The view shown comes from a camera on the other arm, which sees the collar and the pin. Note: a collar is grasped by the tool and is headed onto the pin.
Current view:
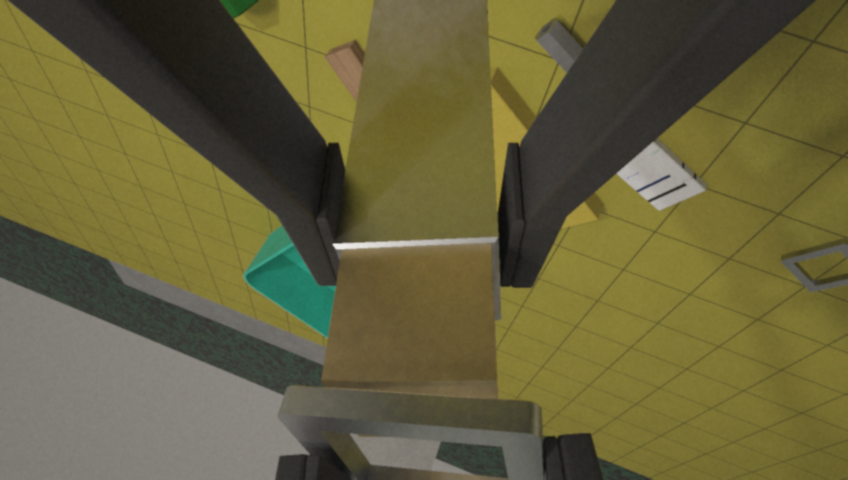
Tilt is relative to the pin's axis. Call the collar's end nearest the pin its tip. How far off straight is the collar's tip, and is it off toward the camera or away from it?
3.4°, away from the camera
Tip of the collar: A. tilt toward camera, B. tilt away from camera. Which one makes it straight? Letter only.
A
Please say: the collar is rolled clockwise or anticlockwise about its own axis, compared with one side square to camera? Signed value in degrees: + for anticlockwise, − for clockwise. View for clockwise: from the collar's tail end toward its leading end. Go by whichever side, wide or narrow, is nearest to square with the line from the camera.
13.2
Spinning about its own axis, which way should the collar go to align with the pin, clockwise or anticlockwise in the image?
It should go clockwise.
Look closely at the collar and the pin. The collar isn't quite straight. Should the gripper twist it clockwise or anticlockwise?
clockwise
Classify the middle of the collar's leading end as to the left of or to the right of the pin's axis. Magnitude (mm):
right, 1.7 mm
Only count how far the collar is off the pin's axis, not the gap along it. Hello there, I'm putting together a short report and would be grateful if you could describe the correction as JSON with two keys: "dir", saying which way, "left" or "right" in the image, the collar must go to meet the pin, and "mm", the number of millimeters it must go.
{"dir": "left", "mm": 1.7}
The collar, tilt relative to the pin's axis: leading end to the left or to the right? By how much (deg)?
right, 6.7 degrees
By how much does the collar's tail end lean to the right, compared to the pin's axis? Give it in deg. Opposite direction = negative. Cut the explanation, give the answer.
-6.7
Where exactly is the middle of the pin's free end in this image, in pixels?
(418, 412)
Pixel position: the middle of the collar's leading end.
(428, 443)
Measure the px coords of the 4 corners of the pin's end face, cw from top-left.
(320, 382), (496, 380), (499, 437), (358, 437)
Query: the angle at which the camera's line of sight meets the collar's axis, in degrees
70.1 degrees
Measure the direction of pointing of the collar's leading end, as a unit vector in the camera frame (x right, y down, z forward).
[0.15, -0.76, 0.63]
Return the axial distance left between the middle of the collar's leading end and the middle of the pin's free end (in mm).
4.3 mm
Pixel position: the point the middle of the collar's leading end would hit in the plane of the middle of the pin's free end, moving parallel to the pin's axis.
(429, 415)
